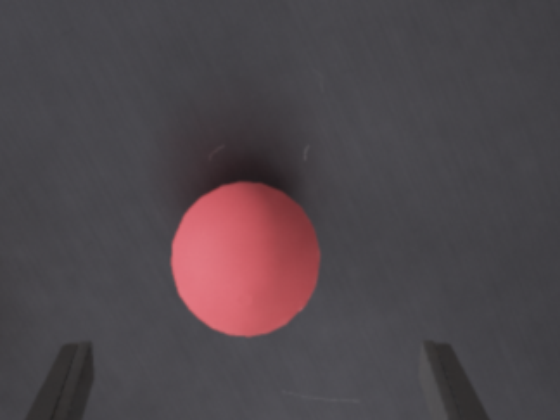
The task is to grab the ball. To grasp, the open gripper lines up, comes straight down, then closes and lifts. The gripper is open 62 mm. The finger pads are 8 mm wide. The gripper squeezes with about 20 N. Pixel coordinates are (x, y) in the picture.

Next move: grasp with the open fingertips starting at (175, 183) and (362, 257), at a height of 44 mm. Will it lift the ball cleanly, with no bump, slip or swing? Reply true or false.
false
